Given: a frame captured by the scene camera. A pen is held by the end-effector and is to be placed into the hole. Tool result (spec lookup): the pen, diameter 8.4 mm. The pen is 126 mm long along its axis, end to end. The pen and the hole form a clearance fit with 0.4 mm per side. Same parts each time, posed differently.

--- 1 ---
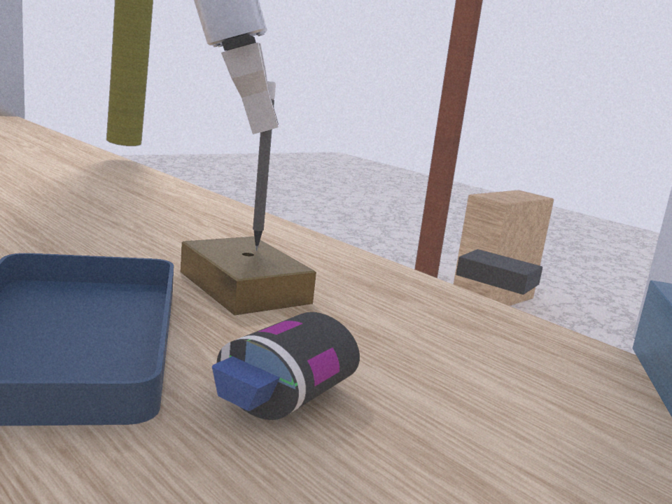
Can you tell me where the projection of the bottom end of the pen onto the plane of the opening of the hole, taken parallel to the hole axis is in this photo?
(256, 251)
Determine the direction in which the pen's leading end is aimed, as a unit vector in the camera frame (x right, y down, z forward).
[-0.11, 0.96, 0.27]

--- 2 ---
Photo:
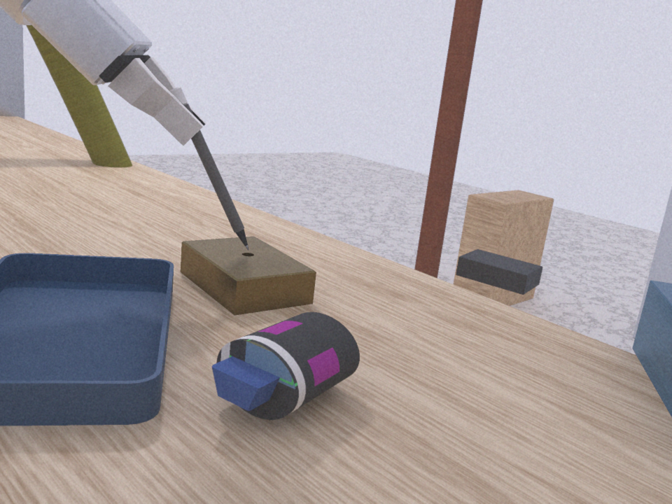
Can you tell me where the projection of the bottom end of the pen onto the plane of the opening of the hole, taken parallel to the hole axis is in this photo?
(248, 254)
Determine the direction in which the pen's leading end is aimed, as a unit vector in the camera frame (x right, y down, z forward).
[0.36, 0.88, 0.31]

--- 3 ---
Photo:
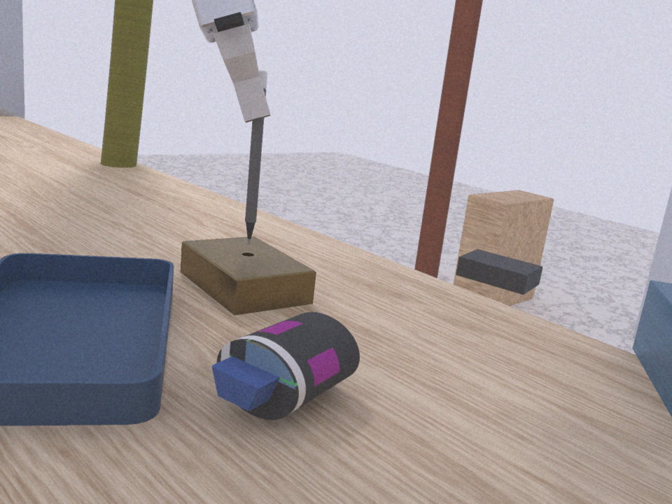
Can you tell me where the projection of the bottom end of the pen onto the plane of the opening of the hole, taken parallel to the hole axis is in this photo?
(248, 254)
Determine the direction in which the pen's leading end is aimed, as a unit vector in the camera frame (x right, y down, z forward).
[-0.09, 0.99, 0.13]

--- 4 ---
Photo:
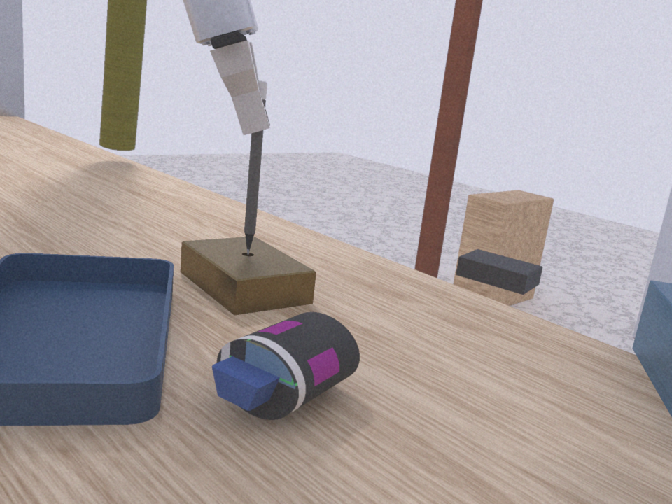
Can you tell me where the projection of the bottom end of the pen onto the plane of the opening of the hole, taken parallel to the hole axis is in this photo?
(248, 254)
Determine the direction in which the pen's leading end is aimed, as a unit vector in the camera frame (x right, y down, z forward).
[-0.11, 0.95, 0.28]

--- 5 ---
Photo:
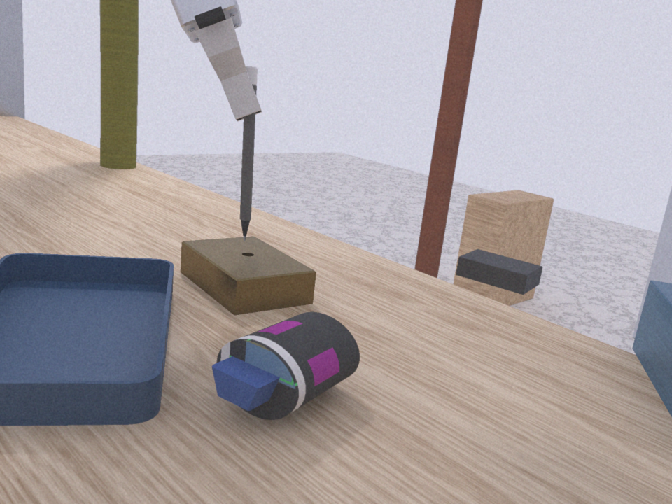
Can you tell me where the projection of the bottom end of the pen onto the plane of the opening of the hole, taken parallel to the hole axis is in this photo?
(243, 252)
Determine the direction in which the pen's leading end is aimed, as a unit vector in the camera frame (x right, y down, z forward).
[-0.08, 0.96, 0.28]

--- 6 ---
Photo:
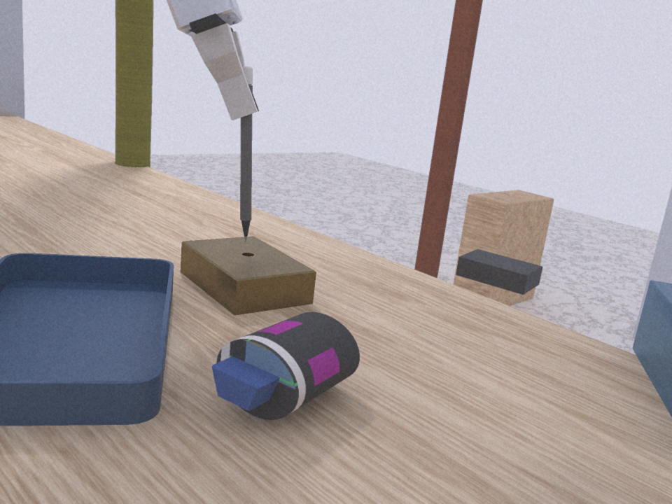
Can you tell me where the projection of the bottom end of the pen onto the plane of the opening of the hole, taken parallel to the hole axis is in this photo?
(244, 253)
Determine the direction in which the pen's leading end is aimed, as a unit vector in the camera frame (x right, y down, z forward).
[-0.04, 0.97, 0.23]
